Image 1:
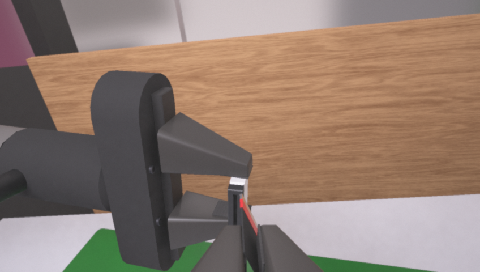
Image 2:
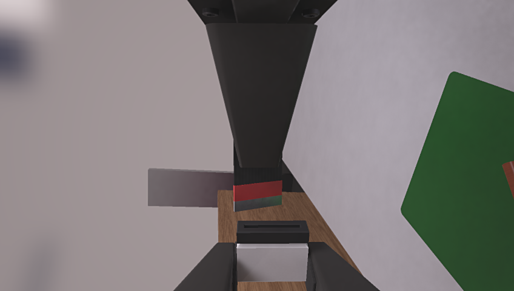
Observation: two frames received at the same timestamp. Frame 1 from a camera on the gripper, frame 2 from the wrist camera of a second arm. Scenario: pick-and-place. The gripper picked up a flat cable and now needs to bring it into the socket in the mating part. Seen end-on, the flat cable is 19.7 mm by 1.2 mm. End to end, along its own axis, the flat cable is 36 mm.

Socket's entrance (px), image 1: (235, 211)
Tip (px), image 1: (248, 209)
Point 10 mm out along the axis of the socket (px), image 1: (231, 225)
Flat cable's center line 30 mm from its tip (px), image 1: (252, 257)
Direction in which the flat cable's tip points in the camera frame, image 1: [-0.03, -0.42, 0.91]
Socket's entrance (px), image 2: (272, 225)
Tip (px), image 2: (258, 207)
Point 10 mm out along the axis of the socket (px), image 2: (273, 201)
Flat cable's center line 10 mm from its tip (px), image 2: (258, 182)
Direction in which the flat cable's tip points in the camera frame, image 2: [0.00, 0.98, 0.17]
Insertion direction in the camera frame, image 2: [-0.01, 0.94, 0.34]
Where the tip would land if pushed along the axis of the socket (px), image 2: (258, 215)
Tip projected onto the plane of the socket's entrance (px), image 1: (249, 204)
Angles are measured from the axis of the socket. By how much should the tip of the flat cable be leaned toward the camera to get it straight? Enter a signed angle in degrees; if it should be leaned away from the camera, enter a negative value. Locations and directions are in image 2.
-10°
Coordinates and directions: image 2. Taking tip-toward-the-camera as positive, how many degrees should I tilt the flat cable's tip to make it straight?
-10 degrees
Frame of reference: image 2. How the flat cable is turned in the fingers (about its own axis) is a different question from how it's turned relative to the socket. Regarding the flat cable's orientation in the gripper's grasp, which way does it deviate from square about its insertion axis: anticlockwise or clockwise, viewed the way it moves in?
Anticlockwise
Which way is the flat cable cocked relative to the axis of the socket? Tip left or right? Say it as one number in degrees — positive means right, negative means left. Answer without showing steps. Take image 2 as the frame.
0
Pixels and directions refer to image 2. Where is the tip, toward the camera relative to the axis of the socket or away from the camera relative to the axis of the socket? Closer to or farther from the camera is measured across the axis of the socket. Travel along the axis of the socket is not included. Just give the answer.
Away
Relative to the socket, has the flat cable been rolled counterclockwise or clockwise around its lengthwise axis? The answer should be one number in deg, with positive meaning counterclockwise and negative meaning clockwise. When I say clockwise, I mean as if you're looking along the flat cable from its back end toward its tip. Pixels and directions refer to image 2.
22
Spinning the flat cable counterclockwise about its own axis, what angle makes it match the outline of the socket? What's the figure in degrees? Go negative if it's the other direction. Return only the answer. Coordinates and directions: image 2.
-22
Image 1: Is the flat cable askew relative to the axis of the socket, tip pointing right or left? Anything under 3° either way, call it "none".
Left
